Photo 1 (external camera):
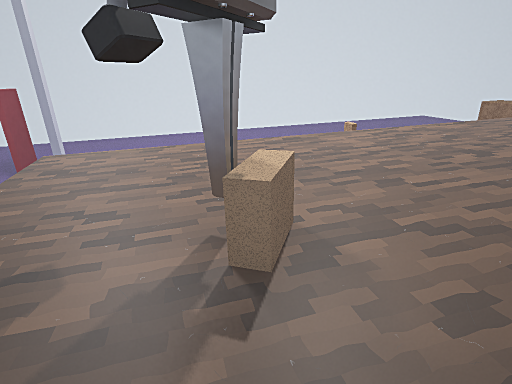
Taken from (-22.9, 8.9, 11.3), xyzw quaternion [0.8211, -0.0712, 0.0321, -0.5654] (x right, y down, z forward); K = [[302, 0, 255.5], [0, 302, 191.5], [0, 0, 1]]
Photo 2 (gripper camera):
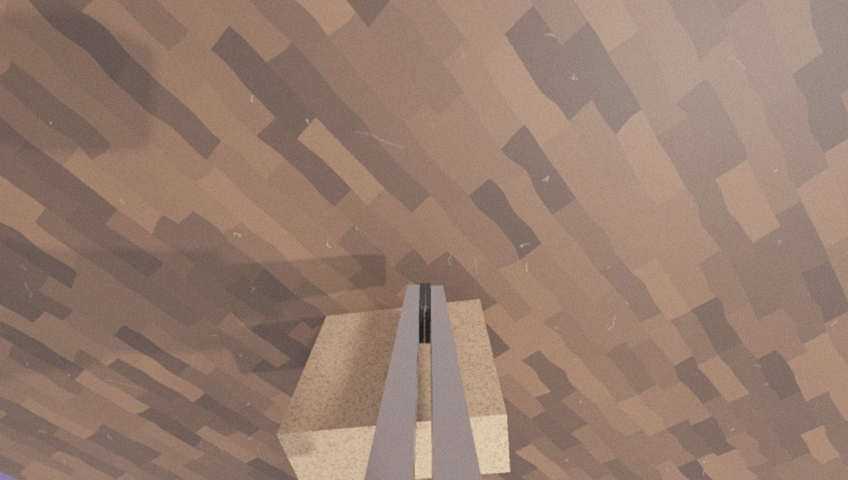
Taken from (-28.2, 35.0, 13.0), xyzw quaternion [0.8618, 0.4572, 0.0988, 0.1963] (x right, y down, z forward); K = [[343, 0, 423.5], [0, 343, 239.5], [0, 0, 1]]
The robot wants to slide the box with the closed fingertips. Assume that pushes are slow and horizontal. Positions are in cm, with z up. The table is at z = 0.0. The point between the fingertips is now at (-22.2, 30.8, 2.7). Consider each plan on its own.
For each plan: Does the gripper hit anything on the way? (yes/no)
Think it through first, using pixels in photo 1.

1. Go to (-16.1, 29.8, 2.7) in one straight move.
Path of the gripper's tip: (225, 195) to (304, 193)
Height above the table: 2.7 cm to 2.7 cm
After 1.3 cm, a finger hits the box at (254, 152).
Answer: yes

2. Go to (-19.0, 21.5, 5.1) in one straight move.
Path of the gripper's tip: (225, 195) to (299, 212)
Height above the table: 2.7 cm to 5.1 cm
After 1.8 cm, a finger hits the box at (247, 158).
Answer: yes

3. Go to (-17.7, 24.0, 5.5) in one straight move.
Path of the gripper's tip: (225, 195) to (309, 185)
Height above the table: 2.7 cm to 5.5 cm
After 1.6 cm, a finger hits the box at (250, 156).
Answer: yes
